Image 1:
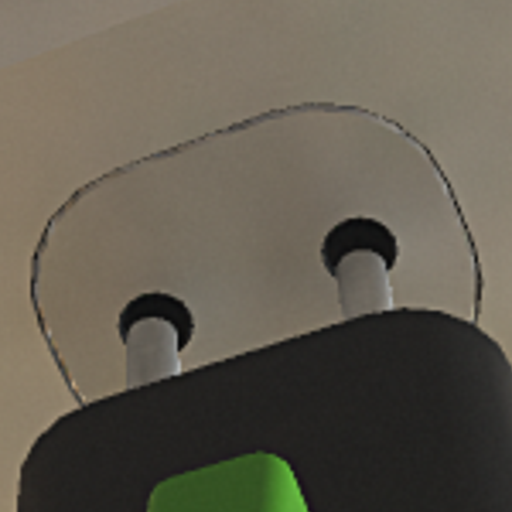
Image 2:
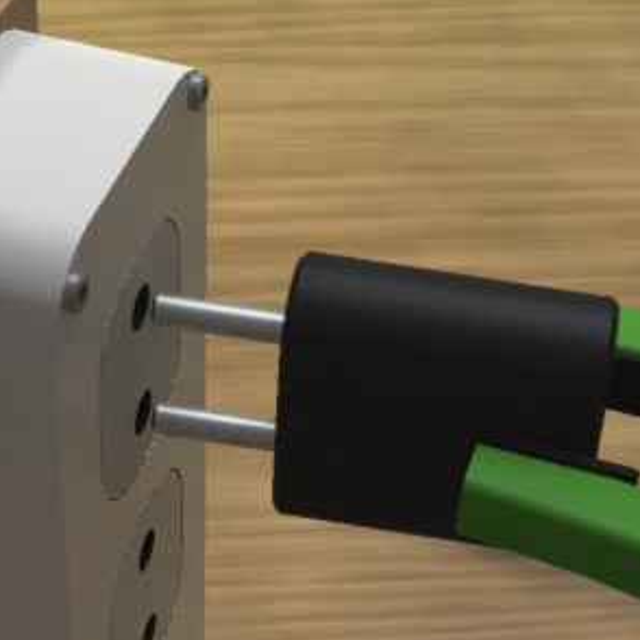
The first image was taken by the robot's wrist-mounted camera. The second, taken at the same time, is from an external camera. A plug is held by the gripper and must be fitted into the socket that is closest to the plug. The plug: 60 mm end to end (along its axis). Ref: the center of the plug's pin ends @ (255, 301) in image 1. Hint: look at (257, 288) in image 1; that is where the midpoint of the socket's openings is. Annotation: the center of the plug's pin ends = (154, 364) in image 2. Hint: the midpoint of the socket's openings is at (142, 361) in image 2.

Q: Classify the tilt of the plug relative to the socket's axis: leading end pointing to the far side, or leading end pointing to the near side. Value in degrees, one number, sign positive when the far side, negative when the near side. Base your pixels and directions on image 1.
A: -6

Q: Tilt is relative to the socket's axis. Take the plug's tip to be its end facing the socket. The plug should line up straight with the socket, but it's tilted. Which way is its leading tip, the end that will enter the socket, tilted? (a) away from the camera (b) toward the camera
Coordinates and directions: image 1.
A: b

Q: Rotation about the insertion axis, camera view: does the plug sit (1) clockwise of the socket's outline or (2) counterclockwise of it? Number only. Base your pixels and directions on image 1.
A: 1

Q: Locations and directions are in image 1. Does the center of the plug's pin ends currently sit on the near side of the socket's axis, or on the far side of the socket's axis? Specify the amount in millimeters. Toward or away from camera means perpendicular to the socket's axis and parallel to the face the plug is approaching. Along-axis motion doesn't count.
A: far side, 0.3 mm

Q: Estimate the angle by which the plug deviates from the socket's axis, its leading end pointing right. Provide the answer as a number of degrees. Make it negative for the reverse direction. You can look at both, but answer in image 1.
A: -2

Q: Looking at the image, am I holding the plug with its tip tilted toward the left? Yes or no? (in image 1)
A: Yes
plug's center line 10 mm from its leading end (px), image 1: (262, 376)
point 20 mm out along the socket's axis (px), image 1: (261, 420)
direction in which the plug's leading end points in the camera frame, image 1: [-0.07, -0.39, 0.92]
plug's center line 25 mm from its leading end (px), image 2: (339, 392)
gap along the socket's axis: 1.6 mm
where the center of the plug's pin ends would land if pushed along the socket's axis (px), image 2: (142, 361)
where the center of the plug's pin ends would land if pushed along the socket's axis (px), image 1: (255, 292)

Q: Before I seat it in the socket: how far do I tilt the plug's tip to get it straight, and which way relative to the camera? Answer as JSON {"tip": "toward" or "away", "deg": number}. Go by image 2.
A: {"tip": "away", "deg": 5}

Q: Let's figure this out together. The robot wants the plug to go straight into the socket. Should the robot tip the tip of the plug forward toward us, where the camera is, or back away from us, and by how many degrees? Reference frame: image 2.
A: Back away from us, 5 degrees.
